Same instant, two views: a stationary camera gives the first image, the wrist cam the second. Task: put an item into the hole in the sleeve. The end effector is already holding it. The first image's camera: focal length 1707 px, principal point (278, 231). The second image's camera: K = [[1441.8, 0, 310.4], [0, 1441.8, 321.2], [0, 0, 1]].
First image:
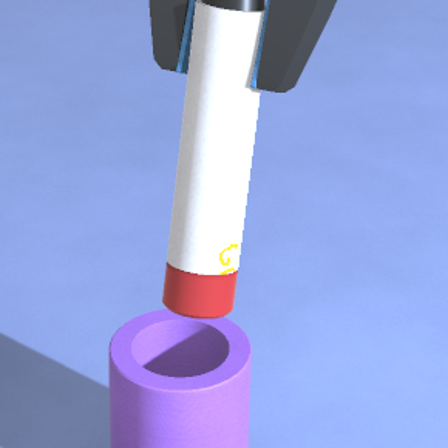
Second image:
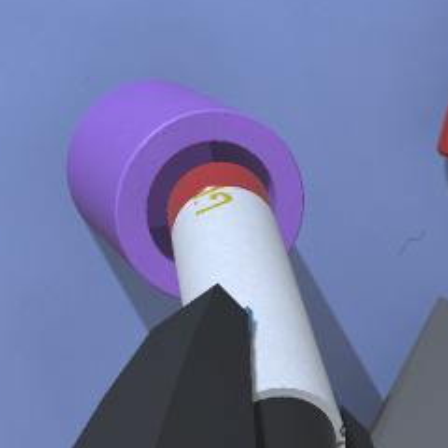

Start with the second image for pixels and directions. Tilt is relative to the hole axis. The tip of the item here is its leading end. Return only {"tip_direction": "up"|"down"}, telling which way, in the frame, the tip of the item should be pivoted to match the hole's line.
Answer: {"tip_direction": "down"}
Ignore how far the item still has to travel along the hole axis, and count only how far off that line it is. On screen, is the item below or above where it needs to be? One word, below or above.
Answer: above
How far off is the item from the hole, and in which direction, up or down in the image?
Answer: 2.9 mm up
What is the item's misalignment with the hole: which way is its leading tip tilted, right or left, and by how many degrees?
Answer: Right, 11 degrees
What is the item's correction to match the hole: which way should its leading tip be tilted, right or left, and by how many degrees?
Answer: Left, 11 degrees
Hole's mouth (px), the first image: (180, 347)
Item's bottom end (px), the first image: (197, 308)
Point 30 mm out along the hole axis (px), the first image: (181, 239)
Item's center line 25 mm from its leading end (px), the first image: (209, 204)
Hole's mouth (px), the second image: (212, 208)
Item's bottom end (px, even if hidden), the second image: (218, 207)
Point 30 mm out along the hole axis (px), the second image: (271, 248)
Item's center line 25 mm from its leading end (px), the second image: (235, 276)
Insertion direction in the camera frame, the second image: [-0.36, -0.27, 0.89]
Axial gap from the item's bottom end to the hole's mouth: 1.23 cm
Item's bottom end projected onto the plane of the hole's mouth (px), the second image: (196, 192)
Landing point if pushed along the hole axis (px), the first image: (196, 351)
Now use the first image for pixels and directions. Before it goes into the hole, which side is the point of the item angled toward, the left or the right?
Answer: It's angled toward the left.
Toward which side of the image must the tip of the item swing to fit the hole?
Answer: Right
